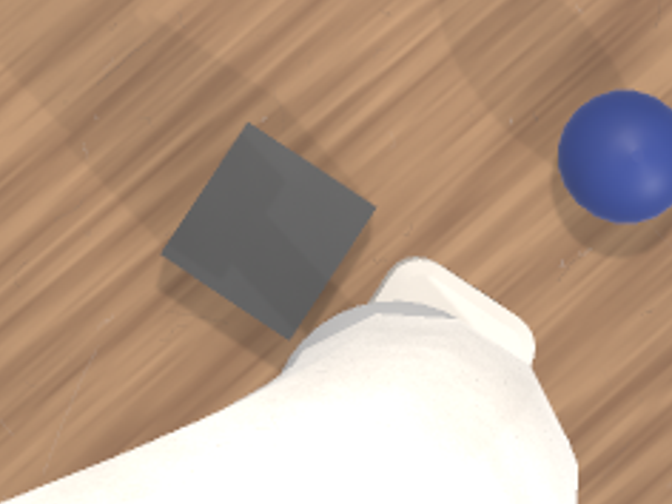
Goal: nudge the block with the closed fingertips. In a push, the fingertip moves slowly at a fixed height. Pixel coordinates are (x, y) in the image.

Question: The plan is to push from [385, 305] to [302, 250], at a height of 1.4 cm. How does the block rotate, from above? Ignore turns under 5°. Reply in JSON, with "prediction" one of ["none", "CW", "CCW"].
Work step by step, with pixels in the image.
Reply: In the image, it goes mostly left.
The center of mass is at [269, 229].
The push's line passes through the center of mass.
Pushing left, through the center of mass, slides it with almost no turn.
Answer: {"prediction": "none"}
